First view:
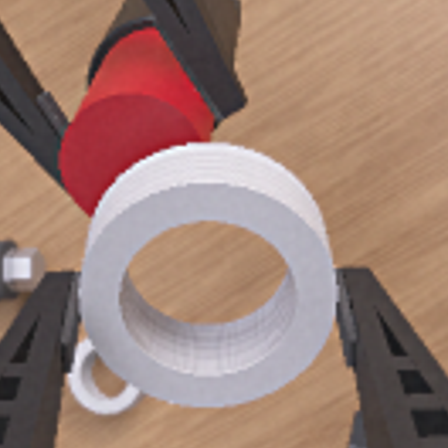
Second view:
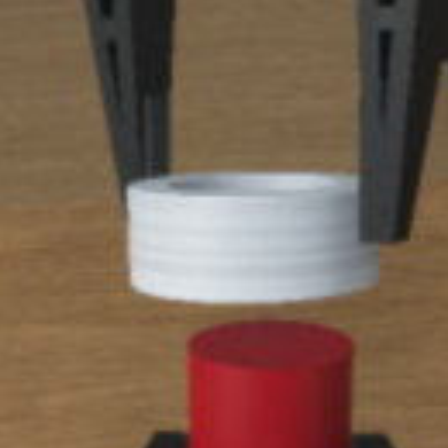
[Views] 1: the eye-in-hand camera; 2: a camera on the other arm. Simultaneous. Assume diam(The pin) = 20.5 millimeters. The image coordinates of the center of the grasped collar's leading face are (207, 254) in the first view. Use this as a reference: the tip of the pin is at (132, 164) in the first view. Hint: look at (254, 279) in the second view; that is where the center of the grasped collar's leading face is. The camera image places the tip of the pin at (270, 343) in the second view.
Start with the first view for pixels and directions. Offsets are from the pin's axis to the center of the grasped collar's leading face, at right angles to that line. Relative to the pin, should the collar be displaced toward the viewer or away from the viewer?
Toward the viewer
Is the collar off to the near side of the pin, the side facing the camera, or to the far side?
far
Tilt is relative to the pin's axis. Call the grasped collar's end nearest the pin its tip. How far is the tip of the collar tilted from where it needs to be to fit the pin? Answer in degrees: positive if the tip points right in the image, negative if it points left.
-3.8°
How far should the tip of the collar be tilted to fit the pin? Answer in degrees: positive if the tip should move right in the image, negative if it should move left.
+3.8°
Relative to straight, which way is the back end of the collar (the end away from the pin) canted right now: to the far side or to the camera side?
Far side
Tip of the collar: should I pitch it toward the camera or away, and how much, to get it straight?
Away, 1.9°
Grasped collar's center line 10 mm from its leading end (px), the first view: (207, 289)
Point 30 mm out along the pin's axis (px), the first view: (102, 256)
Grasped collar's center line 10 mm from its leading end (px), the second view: (253, 205)
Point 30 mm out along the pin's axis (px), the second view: (274, 97)
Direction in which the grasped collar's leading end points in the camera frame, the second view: [0.00, 0.97, 0.25]
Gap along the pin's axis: 4.0 mm
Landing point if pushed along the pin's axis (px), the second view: (254, 308)
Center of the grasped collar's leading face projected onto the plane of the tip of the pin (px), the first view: (208, 242)
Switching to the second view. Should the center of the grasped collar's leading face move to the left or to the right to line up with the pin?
Right
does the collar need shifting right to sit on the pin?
yes
